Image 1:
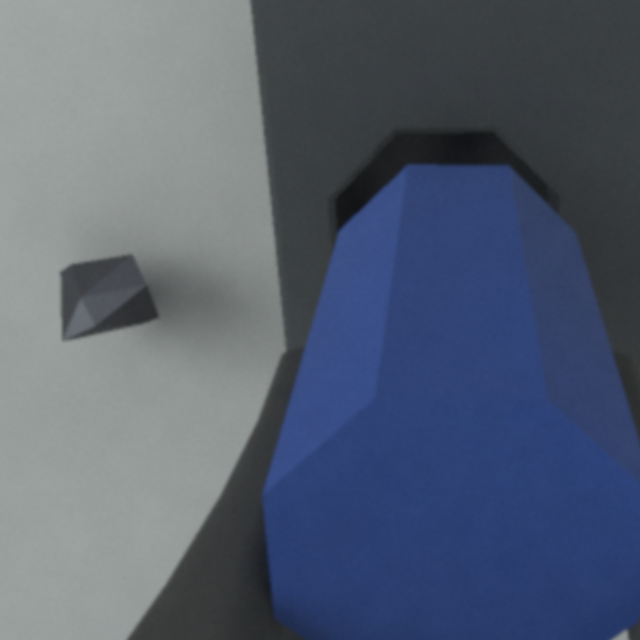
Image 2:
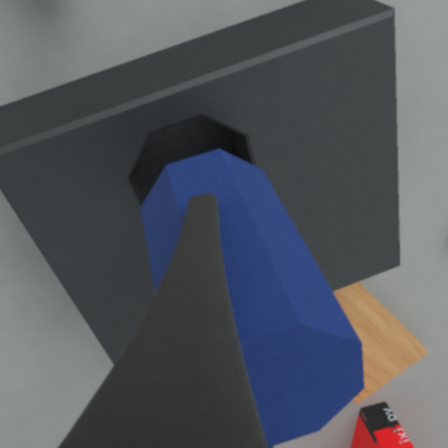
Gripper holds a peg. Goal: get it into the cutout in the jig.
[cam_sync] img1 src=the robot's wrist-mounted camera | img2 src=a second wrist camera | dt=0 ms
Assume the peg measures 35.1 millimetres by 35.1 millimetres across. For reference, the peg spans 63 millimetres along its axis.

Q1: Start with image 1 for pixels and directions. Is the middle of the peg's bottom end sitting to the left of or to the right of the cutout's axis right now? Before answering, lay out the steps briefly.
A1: Tip at [457, 276], cutout at [447, 243]
Gap along the axis ≈ 14.7 mm
Pushed straight in, it lands at [457, 243]
Its miss has a component of 10.1 px to the right
Scale that way ≈ 6.03 px/mm
Offset = 10.1 / 6.03 = 1.7 mm
Answer: right
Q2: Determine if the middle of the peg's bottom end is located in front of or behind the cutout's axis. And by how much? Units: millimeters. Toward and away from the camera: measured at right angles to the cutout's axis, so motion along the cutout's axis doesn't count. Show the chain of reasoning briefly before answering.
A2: Image 1: tip at [457, 276], cutout at [447, 243]
Image 2: tip at [207, 209], cutout at [194, 179]
Let g be the gap along the axis, d the offset away from image 1's camera, and s the offset to the right in image 1
s ≈ 1.7 mm
In image 1 it looks 4.9 mm out along the axis: 0.34 g + 0.94 d - 0.01 s = 4.9
In image 2 it looks 9.2 mm out along the axis: 0.53 g - 0.12 d + 0.84 s = 9.2
Solving: g = 14.6 mm, d = -0.1 mm
Answer: in front, 0.1 mm
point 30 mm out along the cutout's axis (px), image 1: [444, 318]
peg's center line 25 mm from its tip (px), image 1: [457, 357]
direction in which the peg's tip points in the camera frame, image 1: [0.00, -0.45, 0.89]
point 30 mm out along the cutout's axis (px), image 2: [220, 235]
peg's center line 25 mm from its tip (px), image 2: [227, 265]
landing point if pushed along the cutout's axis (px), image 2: [196, 183]
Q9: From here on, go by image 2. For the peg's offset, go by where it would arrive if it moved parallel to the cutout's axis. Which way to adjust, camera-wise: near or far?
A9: Near.
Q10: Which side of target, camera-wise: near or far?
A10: Far.
